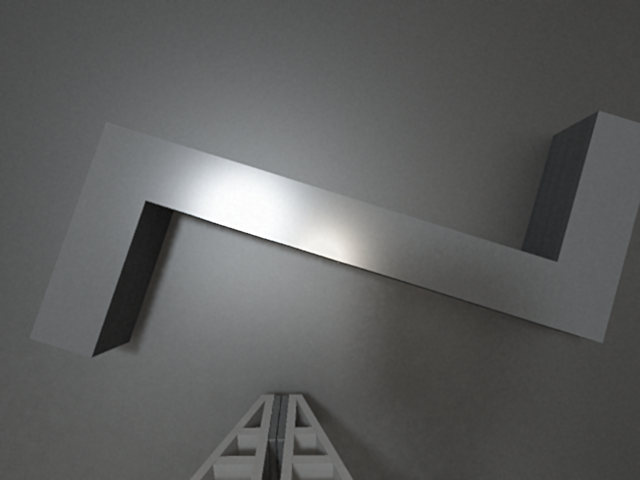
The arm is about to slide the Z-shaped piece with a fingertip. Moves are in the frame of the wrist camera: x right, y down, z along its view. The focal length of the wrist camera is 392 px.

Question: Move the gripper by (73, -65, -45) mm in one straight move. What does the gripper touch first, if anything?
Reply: Nothing
